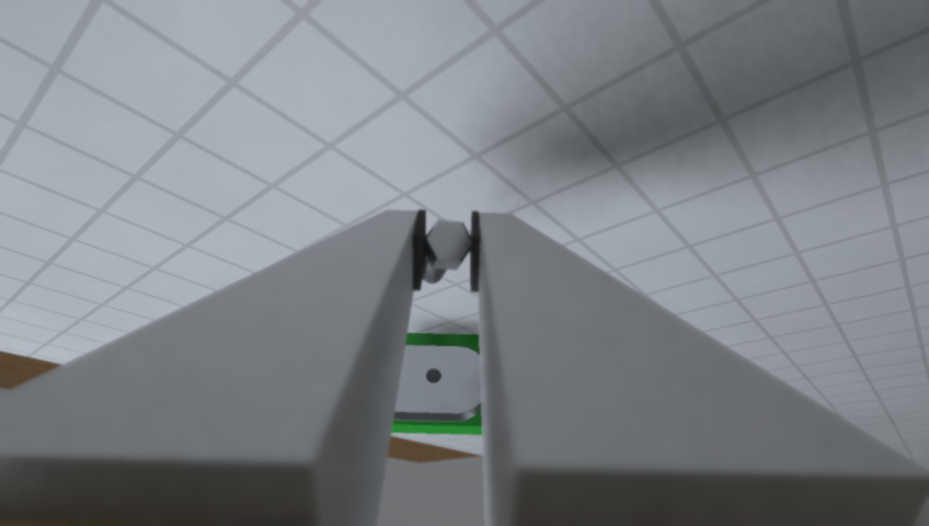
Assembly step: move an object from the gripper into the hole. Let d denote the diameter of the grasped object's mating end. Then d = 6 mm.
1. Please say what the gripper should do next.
Tilt the object's tail end 9 degrees to the left and 15 degrees away from the viewer, pivoting on its tip. Move the object 2.1 mm to the left and 1.1 mm toward the viewer. Then push it straight in.

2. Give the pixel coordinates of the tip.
(431,273)

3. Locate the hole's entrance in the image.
(433,375)

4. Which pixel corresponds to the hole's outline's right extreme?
(441,374)

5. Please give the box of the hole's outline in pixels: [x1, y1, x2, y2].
[425, 368, 441, 383]

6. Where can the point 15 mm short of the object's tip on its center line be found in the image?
(440,257)

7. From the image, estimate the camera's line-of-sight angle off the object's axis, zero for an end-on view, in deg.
16 degrees

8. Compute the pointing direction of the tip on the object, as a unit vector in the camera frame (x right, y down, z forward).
[-0.20, 0.26, 0.95]

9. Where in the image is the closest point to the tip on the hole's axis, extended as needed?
(423,277)

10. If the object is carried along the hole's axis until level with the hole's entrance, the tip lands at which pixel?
(438,372)
